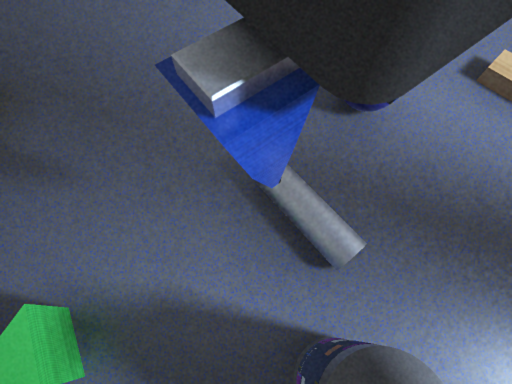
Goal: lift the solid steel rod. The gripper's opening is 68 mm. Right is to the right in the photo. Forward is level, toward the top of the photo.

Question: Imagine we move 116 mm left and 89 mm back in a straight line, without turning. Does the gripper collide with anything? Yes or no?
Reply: No
